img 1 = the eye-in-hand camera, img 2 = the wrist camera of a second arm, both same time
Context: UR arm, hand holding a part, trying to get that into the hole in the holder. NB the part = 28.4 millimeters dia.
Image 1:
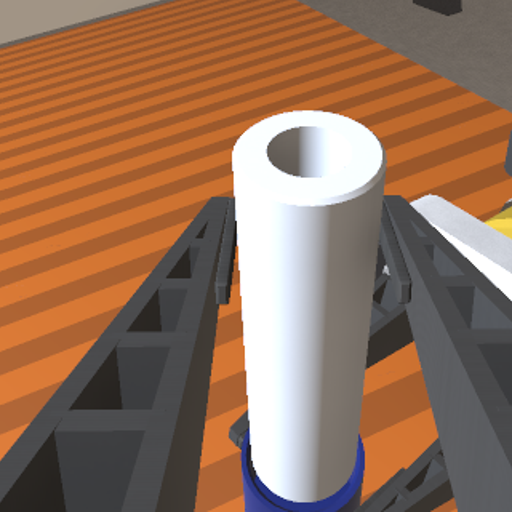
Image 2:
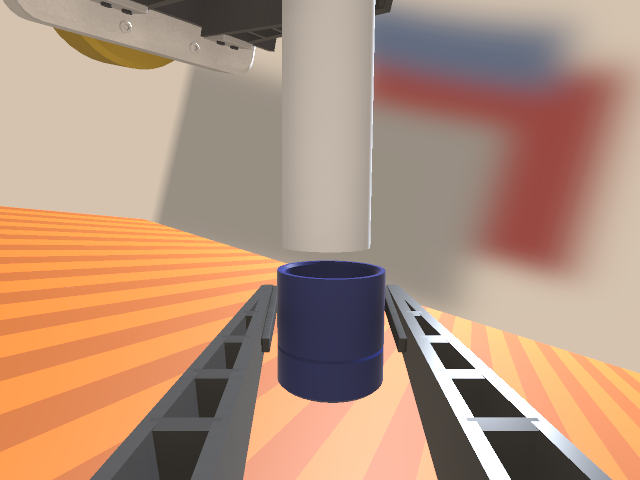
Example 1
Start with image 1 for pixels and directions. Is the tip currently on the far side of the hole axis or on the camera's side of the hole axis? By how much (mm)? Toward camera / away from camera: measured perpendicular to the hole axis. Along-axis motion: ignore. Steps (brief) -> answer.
Image 1: tip at (303, 447), hole at (302, 453)
Image 2: tip at (325, 246), hole at (331, 268)
Let g be the gap along the axis, d the offset away from image 1's camera, and s the offset to the right in image 1
s ≈ 0.2 mm
In image 1 it looks 1.4 mm out along the axis: 0.48 g + 0.88 d = 1.4
In image 2 it looks 7.1 mm out along the axis: 0.99 g - 0.12 d - 0.13 s = 7.1
Solving: g = 6.9 mm, d = -2.2 mm
Final answer: 2.2 mm to the camera's side
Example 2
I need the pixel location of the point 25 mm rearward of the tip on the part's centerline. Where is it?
(304, 393)
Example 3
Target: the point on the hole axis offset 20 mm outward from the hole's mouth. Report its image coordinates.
(303, 412)
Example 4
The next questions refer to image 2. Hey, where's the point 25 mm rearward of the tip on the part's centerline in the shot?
(326, 168)
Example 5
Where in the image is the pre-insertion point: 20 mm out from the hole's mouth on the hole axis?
(331, 206)
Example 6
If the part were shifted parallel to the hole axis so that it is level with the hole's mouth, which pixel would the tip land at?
(325, 267)
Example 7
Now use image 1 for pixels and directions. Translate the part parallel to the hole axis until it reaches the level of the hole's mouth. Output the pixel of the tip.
(303, 461)
